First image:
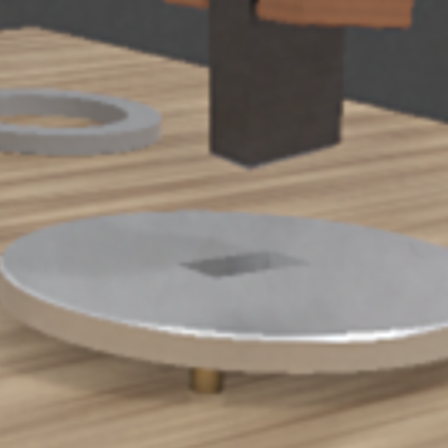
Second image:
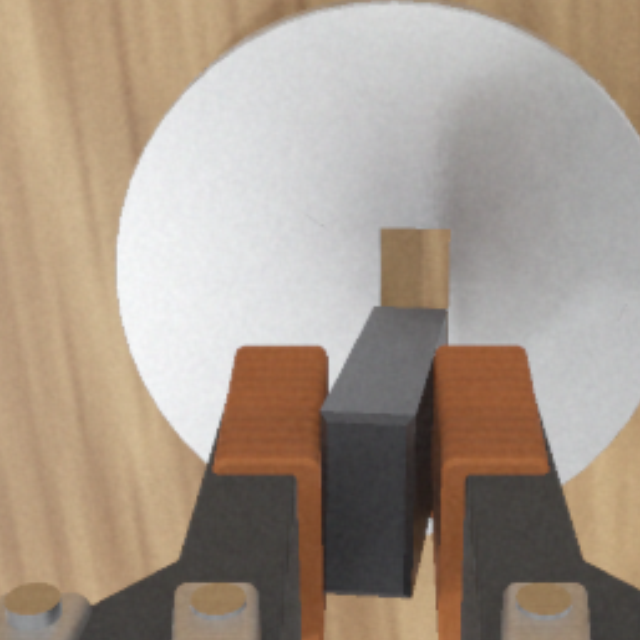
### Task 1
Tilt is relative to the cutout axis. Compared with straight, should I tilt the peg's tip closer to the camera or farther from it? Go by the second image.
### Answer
Closer to the camera.

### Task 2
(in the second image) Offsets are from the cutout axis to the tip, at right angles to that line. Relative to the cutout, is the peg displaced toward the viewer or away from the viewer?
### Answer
Away from the viewer

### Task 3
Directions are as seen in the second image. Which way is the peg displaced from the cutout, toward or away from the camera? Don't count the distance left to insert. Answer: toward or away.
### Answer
away

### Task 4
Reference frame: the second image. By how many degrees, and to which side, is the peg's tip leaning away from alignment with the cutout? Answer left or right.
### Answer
4 degrees, right

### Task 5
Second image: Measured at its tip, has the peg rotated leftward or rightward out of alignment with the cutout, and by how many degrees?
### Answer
Rightward, 4°
